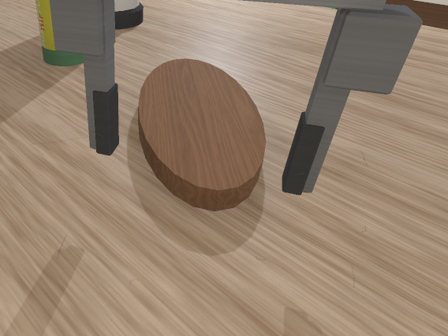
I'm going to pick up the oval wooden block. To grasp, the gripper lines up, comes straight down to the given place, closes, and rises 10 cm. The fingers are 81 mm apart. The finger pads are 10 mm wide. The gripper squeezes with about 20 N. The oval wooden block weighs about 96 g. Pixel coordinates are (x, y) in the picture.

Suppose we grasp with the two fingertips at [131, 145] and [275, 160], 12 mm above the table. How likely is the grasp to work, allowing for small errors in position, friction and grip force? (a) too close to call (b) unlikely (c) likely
a
